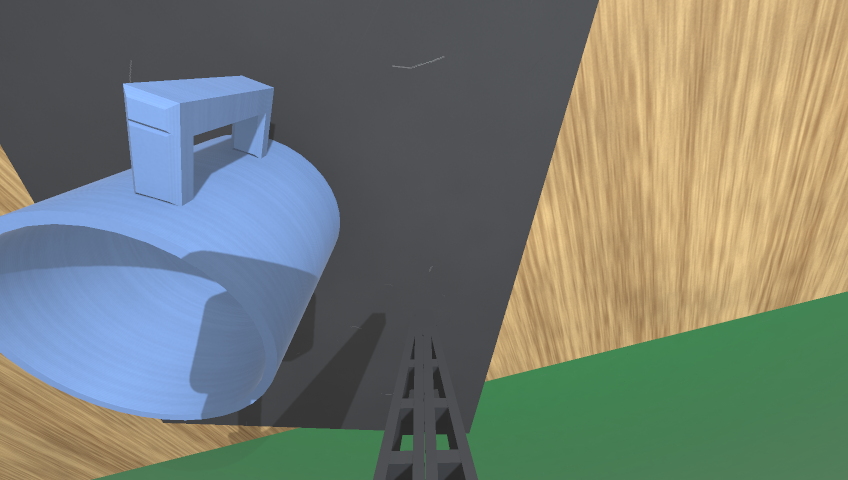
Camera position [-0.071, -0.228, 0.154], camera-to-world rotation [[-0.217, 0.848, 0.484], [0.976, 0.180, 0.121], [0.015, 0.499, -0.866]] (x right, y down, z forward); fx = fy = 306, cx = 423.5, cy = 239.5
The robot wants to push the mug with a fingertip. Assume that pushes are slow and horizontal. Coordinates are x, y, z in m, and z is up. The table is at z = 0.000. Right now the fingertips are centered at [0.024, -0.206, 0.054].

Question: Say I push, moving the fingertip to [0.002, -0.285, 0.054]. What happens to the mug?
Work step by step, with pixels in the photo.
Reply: The push goes from [422, 317] to [230, 244].
In the photo, it goes mostly left.
The center of mass is at [226, 238]. Projected to the push's height, it's at [203, 259].
The push's line passes above the center of mass.
Pushing left, above the center of mass, turns it counterclockwise.
Answer: It slides, and turns counterclockwise by about 10° (seen from above).

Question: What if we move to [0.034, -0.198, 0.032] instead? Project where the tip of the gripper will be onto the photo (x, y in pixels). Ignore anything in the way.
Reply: [434, 304]

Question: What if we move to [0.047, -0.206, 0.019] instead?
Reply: [413, 303]

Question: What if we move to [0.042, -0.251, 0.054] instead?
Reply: [317, 330]

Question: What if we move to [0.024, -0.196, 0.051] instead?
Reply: [445, 317]

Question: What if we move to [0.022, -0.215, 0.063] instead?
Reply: [403, 327]

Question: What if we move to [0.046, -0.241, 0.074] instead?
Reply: [327, 379]

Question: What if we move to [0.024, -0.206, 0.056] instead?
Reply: [422, 320]
